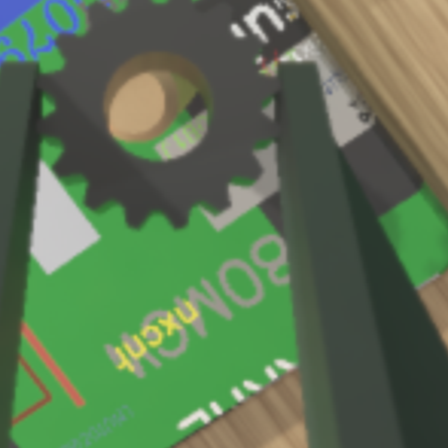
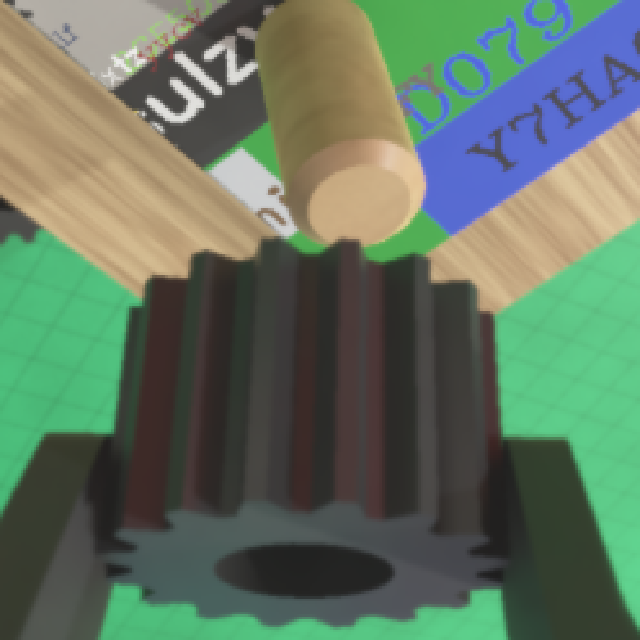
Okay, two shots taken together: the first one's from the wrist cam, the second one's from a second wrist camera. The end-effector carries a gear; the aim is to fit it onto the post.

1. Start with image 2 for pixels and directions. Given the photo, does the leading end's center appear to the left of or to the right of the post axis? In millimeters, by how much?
left, 6.4 mm
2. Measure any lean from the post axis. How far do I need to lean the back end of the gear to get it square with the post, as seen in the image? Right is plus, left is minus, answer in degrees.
13.0°
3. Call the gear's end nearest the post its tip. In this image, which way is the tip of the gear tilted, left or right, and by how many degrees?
Right, 13.0 degrees
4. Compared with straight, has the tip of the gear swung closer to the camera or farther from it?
closer
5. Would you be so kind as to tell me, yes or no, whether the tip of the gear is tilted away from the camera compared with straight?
No
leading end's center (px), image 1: (158, 120)
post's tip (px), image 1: (132, 101)
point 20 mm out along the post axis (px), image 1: (101, 132)
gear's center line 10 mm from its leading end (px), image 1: (158, 112)
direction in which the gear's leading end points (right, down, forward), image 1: [0.00, 0.12, 0.99]
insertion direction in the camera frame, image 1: [0.18, -0.19, 0.97]
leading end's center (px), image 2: (312, 330)
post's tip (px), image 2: (359, 206)
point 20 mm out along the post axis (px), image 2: (404, 368)
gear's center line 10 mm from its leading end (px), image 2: (308, 447)
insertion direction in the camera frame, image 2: [-0.18, -0.57, 0.80]
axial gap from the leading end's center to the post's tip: 14.1 mm
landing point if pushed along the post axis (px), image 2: (289, 219)
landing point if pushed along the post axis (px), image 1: (176, 98)
